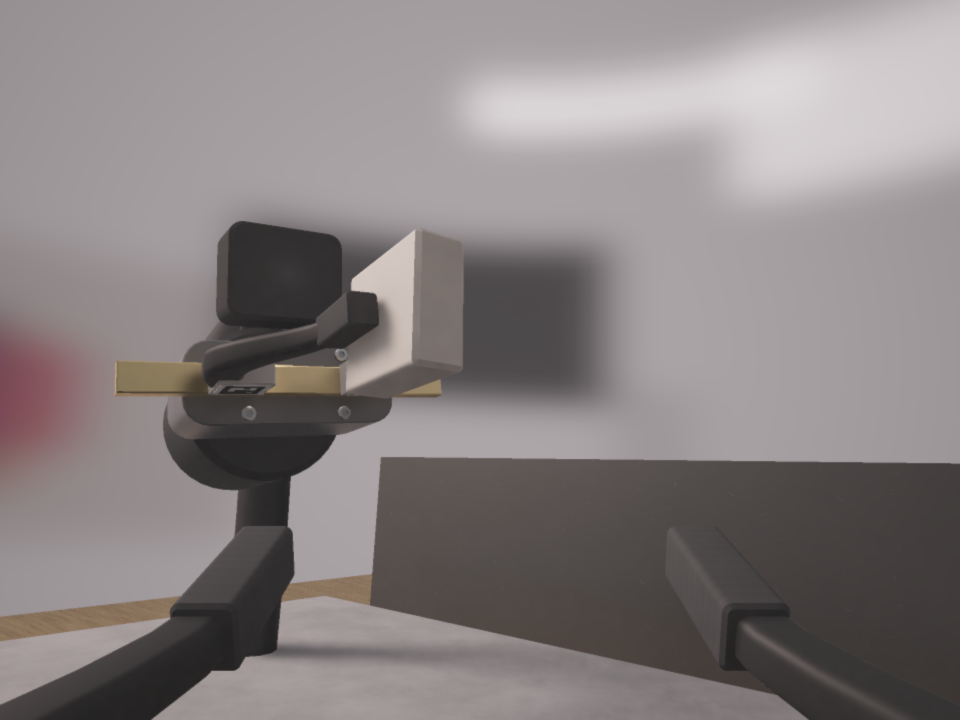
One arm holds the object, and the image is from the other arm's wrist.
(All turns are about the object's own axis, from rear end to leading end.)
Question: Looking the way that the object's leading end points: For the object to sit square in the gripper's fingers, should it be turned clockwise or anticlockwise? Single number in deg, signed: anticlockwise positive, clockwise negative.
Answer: -6
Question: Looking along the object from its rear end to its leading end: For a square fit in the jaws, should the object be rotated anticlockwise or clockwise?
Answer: Clockwise
